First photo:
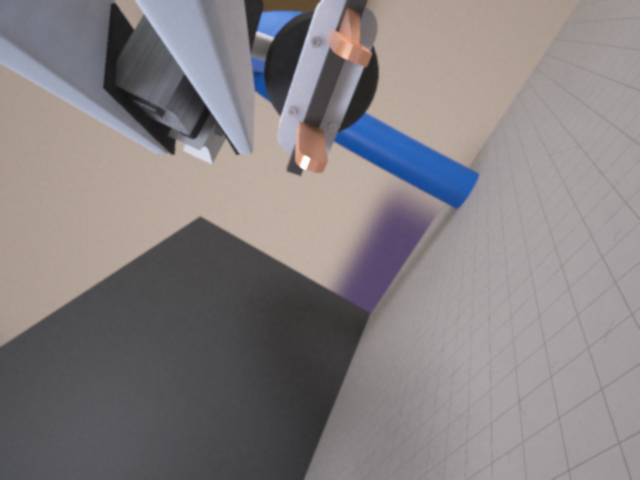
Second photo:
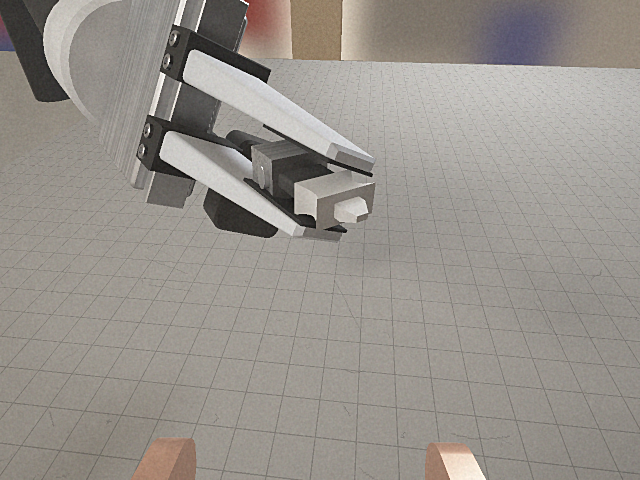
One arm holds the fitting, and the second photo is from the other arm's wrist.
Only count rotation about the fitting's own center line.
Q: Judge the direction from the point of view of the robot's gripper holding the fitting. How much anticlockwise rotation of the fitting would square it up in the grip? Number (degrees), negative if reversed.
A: 26
